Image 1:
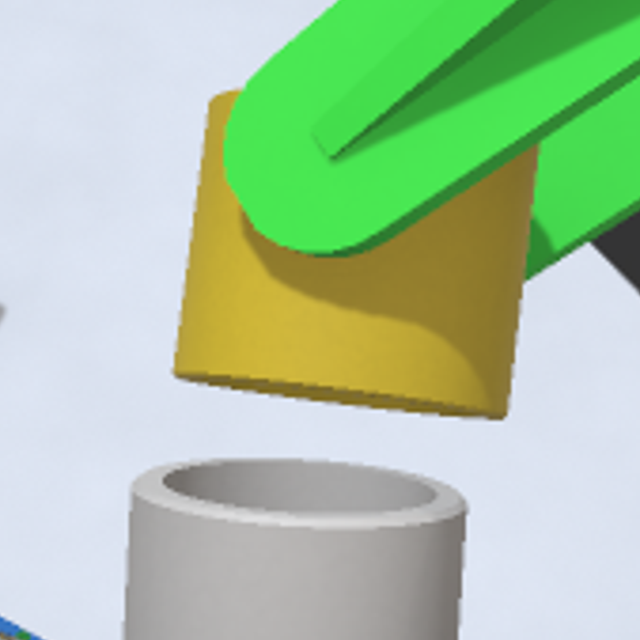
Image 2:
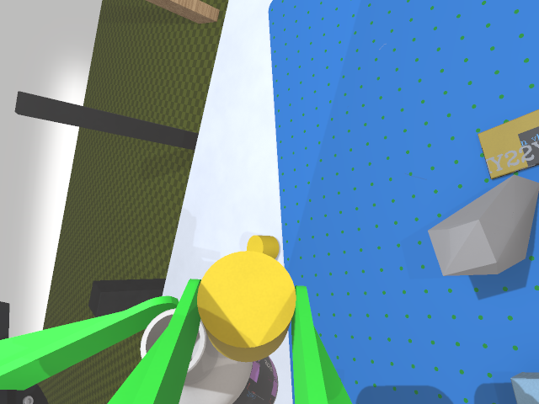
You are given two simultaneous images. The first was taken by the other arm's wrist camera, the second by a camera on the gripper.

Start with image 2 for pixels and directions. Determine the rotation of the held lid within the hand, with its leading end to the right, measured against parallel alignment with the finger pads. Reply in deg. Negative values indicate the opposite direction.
0

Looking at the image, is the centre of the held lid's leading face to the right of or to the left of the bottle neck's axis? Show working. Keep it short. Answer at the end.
Leading end at (247, 317), bottle neck at (172, 341)
Gap along the axis ≈ 2.7 mm
Pushed straight on, it lands at (248, 319)
Its miss has a component of 74.7 px to the right
Scale that way ≈ 2.8 px/mm
Offset = 74.7 / 2.8 = 26.7 mm
Final answer: right

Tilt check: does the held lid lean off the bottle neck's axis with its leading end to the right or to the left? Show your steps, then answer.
Leading end at (247, 317)
20 mm back along its center line: (246, 300)
If it were straight, that would be at (234, 299)
The difference has a component of 11.8 px to the right
At about 3.28 px/mm, that's 11.8 / 3.28 = 3.6 mm
Its back end leans asin(3.6 / 20) = 10° that way, so its leading end points to the left
Final answer: left

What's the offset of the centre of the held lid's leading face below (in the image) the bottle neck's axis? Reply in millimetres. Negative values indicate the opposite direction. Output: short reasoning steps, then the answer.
Leading end at (247, 317), bottle neck at (172, 341)
Gap along the axis ≈ 2.7 mm
Pushed straight on, it lands at (248, 319)
Its miss has a component of 19.5 px toward the top of the picture
Scale that way ≈ 2.95 px/mm
Offset = 19.5 / 2.95 = 6.6 mm
Final answer: -6.6
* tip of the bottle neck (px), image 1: (300, 485)
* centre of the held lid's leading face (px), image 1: (339, 398)
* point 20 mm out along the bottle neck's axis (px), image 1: (317, 202)
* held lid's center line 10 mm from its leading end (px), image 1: (354, 283)
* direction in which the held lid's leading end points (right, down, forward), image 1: [-0.12, 0.99, -0.09]
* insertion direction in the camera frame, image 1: [-0.06, 0.99, 0.08]
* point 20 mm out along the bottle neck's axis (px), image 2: (150, 327)
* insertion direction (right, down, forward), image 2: [0.14, 0.51, 0.85]
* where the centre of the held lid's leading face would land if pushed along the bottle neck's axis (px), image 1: (337, 429)
